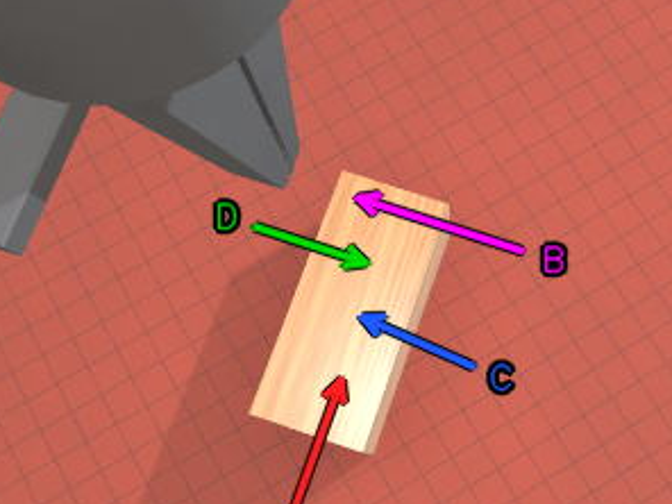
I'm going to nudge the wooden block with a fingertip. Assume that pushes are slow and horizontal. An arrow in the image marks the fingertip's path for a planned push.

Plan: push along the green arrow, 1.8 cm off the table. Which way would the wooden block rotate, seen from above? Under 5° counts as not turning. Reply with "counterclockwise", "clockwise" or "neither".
clockwise
